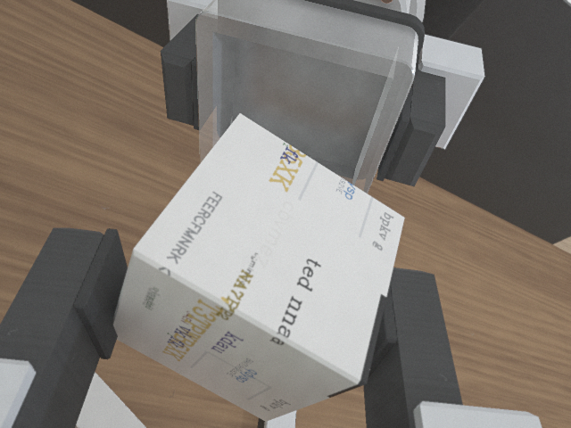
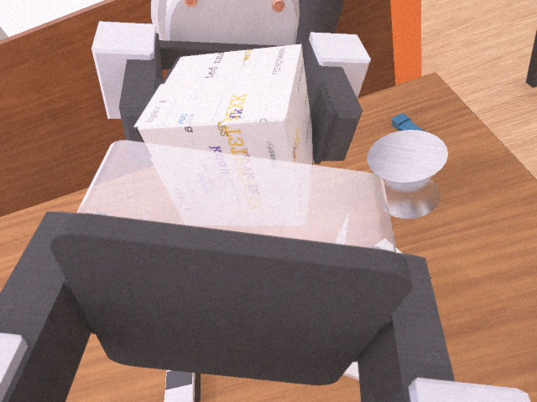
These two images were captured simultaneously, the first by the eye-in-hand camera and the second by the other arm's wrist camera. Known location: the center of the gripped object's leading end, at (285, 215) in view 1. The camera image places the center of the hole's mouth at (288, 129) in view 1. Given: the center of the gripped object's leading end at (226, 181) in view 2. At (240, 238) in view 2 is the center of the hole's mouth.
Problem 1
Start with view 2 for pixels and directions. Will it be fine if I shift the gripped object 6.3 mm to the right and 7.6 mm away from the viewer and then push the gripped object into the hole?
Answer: No. That move goes the wrong way. Swing the gripped object's back end 5 degrees to the left, pivoting on its leading end. Roll it 18 degrees anticlockwise, as seen from its back end. Move the gripped object 6.3 mm to the right and 7.6 mm toward the viewer. Then push it straight in.
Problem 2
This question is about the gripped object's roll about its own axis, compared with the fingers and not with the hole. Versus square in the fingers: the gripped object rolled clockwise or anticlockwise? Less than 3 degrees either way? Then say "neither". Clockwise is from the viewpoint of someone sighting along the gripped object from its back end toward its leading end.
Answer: Clockwise
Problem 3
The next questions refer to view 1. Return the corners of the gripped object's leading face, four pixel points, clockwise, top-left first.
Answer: (242, 115), (401, 215), (316, 286), (195, 214)
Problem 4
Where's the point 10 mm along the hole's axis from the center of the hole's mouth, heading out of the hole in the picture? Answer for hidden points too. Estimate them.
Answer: (279, 150)
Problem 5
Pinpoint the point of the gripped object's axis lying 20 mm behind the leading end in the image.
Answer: (255, 274)
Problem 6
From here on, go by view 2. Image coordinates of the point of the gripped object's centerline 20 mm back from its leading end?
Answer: (239, 140)
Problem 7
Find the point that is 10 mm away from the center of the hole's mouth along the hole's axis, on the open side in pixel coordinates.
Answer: (244, 207)
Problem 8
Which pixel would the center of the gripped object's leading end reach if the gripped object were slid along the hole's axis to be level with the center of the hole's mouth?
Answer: (213, 251)
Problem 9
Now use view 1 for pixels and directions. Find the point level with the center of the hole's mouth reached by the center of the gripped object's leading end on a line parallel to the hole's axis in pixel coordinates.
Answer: (306, 154)
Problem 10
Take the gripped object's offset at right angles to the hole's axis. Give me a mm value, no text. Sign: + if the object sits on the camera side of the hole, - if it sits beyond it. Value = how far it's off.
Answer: -6.2
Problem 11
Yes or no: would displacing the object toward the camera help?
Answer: Yes
